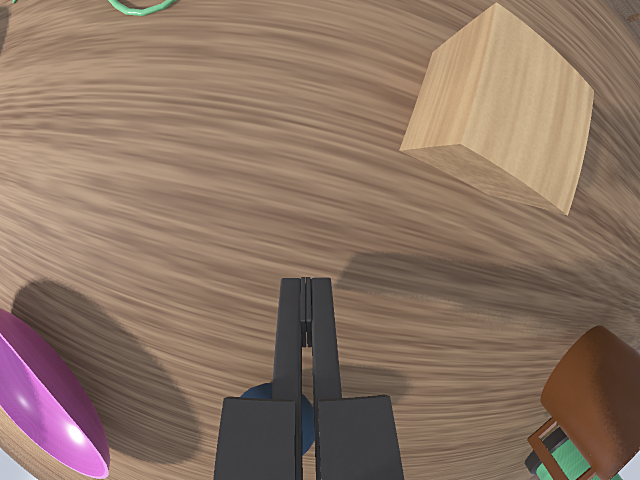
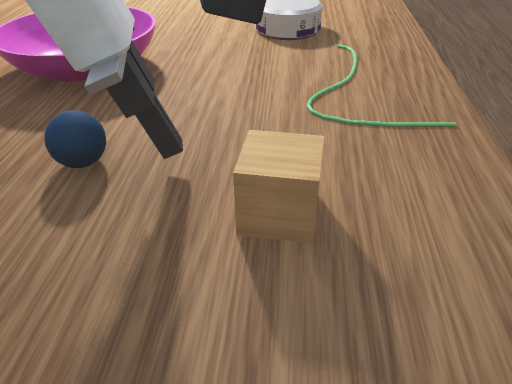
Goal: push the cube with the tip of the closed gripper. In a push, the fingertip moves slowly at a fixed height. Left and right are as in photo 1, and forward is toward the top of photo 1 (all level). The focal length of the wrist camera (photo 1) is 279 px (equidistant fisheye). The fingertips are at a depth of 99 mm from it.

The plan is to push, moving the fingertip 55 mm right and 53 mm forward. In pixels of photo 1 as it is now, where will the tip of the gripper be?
[459, 145]

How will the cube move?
It slides along with almost no turn.

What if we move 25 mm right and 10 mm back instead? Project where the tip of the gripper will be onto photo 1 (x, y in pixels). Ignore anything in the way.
[373, 312]

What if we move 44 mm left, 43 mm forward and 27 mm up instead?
[134, 178]
